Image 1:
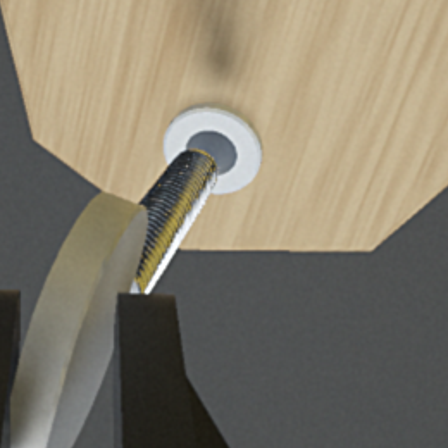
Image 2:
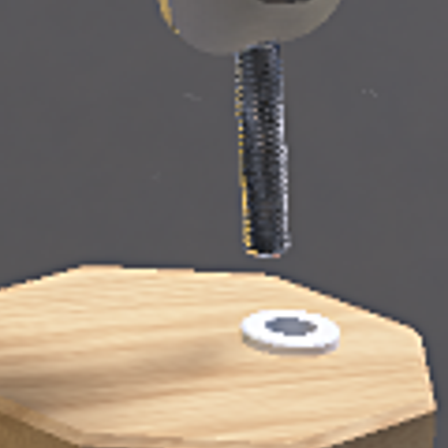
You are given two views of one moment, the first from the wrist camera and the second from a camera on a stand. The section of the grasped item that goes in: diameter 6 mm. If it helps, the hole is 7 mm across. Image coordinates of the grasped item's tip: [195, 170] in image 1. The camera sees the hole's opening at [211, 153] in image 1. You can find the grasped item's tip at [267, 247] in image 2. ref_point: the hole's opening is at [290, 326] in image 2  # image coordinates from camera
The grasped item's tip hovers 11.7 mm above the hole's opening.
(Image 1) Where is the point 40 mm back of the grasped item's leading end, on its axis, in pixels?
[70, 346]
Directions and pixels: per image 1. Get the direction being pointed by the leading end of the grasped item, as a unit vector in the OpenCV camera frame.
[0.32, -0.27, 0.91]
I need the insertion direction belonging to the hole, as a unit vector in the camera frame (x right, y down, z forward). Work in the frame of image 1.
[0.27, -0.43, 0.86]
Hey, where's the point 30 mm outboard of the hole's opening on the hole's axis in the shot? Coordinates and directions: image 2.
[303, 108]
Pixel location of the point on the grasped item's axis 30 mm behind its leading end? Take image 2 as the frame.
[256, 39]
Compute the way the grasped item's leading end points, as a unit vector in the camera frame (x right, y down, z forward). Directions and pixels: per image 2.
[0.08, 0.94, 0.34]
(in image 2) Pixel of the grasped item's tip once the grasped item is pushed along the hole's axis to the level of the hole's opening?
[262, 331]
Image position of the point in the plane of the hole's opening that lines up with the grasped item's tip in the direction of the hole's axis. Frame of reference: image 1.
[213, 123]
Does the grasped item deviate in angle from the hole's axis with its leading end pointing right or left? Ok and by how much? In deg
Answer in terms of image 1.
Right, 6°
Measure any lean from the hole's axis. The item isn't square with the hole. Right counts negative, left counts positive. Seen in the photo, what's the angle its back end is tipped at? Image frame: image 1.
6°
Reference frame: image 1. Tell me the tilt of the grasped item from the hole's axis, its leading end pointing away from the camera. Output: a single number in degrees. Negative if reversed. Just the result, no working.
8
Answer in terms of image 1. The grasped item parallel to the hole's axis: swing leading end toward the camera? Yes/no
Yes
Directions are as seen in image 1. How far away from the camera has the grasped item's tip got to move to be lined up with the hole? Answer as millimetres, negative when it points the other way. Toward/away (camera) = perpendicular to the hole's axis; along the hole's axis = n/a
4
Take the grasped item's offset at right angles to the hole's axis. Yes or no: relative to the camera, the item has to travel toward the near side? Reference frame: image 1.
No
